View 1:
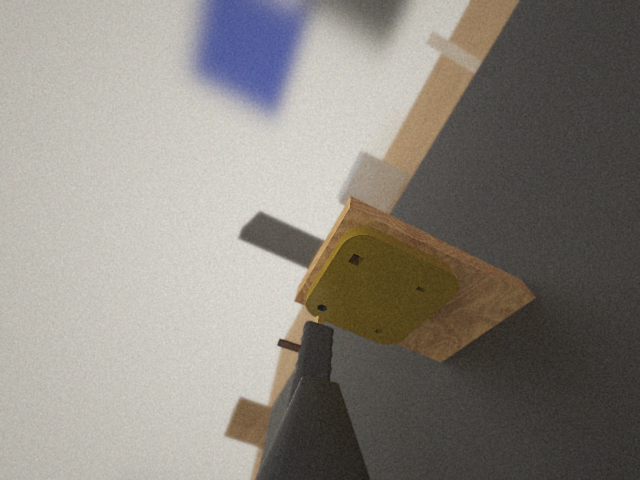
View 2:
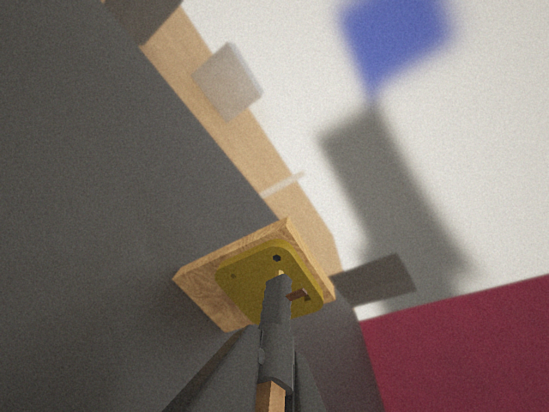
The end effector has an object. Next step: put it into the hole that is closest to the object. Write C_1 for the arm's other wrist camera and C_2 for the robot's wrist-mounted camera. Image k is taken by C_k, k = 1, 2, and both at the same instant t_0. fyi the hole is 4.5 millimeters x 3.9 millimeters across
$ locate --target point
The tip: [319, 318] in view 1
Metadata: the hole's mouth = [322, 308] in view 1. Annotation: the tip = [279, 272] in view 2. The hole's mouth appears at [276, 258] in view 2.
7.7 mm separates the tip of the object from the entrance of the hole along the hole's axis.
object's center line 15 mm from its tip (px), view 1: [315, 354]
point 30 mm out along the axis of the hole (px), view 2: [265, 315]
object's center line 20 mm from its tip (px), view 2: [275, 315]
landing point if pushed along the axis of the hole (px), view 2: [281, 261]
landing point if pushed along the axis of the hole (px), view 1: [322, 303]

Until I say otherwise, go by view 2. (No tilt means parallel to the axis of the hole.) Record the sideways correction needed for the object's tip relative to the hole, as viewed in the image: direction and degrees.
Right, 3°

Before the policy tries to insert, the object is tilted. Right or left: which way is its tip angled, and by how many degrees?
Left, 3 degrees

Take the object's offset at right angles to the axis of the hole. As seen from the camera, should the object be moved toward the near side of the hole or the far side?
near

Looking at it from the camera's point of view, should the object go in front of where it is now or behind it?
front

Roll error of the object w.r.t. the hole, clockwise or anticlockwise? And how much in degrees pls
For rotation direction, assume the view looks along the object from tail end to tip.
Hard to tell from this view: somewhere between 5° clockwise and 24° anticlockwise. A closer look or another angle would help.

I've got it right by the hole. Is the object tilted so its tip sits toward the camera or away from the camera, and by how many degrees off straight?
Tip toward the camera, 3°

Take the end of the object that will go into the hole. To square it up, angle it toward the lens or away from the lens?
Away from the lens
